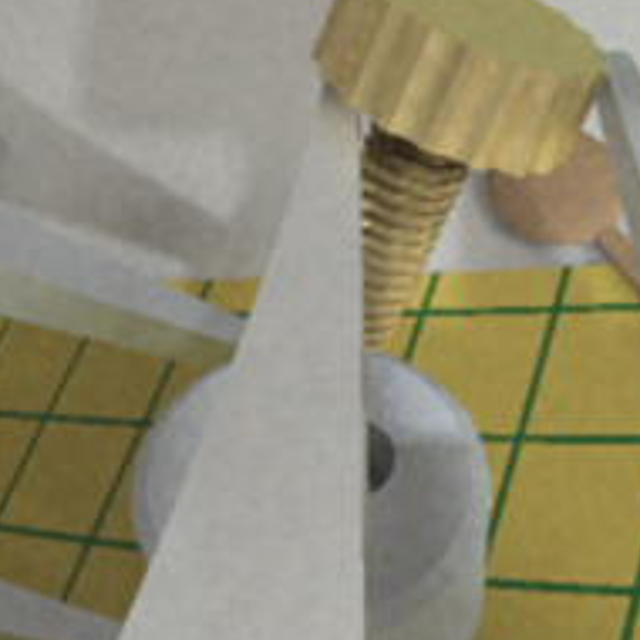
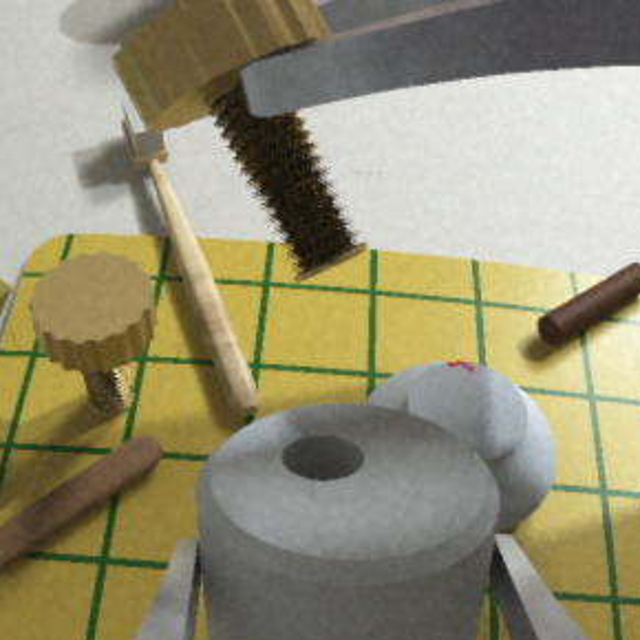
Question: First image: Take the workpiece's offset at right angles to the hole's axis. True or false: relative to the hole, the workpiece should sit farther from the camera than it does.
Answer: True
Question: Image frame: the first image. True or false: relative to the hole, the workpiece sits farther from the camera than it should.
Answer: False
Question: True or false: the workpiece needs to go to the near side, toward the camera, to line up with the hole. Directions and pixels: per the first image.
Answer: False
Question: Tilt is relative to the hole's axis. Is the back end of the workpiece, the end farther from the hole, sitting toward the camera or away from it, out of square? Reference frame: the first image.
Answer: Away from it
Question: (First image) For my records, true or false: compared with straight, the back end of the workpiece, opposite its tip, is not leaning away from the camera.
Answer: False
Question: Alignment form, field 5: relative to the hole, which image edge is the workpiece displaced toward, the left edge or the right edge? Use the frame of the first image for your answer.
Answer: Right edge
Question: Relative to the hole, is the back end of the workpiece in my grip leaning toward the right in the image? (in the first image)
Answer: Yes
